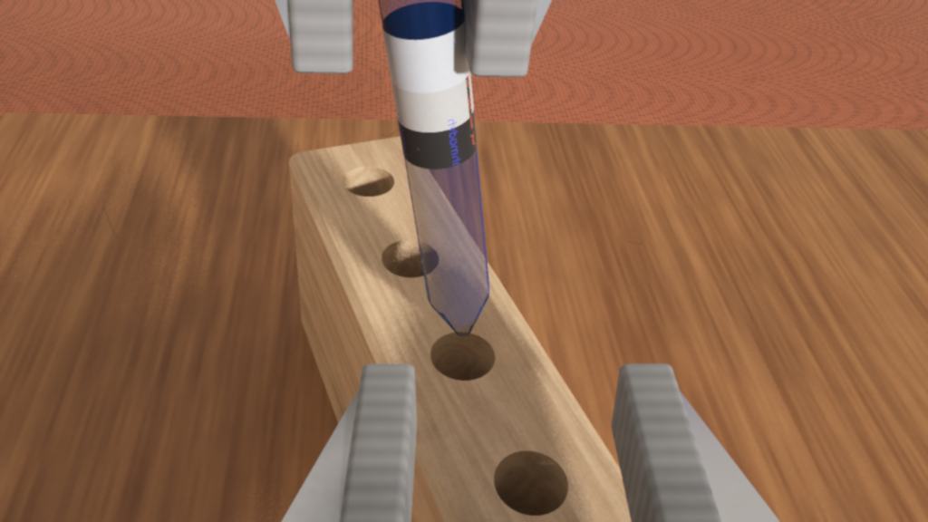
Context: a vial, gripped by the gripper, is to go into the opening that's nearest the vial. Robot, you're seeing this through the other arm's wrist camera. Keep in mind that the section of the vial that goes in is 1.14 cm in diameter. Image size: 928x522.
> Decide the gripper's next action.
Tilt the vial's tail end 9.3 deg right, pivoting on its tip. Move the vial 3.2 mm closer to the camera. Then guide it straight in.
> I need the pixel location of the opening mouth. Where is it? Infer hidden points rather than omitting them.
(462,355)
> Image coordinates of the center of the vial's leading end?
(463,331)
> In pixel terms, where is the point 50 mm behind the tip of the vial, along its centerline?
(434,102)
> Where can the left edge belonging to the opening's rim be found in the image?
(430,351)
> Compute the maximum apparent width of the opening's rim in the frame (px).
65 px
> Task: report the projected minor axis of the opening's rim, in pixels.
48 px
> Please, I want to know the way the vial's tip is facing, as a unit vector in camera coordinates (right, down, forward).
[0.09, 0.74, 0.67]
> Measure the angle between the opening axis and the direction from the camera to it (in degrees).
42.3 deg
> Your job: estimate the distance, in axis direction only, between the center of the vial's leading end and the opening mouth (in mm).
3.3 mm
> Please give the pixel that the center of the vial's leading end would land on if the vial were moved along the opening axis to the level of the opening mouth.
(462,343)
